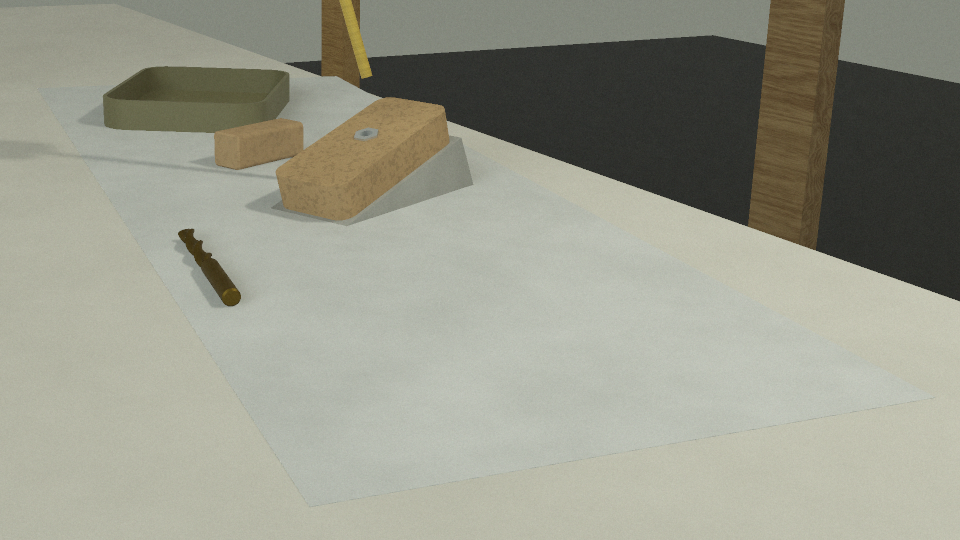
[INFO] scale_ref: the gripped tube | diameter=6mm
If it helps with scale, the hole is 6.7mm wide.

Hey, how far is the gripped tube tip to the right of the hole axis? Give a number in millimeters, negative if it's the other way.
5.9
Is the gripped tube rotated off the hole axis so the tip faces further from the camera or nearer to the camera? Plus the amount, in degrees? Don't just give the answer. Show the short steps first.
If it were straight, the gripped tube would be seen about 68° from end-on
It's seen about 84° from end-on
Its tail end leans 84 - 68 = 16° further from the camera, so its tip points nearer to the camera
=> Nearer, 16°
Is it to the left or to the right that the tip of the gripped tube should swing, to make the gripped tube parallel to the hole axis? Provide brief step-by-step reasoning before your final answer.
Tip at [366, 76]
30 mm back along its center line: [351, 21]
If it were straight, that would be at [356, 23]
The difference has a component of 5.0 px to the left
At about 1.92 px/mm, that's 5.0 / 1.92 = 2.6 mm
Its tail end leans asin(2.6 / 30) = 5° that way, so its tip points to the right
=> Left
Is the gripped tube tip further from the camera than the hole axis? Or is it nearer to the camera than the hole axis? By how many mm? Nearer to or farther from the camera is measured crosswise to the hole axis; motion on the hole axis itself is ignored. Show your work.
Tip at [366, 76], hole at [366, 133]
Gap along the axis ≈ 21.3 mm
Pushed straight in, it lands at [373, 113]
Its miss has a component of 18.6 px further from the camera
Scale that way ≈ 0.78 px/mm
Offset = 18.6 / 0.78 = 23.8 mm
=> Further, 23.8 mm
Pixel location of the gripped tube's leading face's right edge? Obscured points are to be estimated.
[372, 75]
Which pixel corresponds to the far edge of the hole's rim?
[365, 130]
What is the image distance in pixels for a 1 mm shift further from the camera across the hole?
0.8
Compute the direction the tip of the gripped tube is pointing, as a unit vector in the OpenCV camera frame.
[0.25, 0.93, 0.27]
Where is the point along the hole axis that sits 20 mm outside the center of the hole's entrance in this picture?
[359, 98]
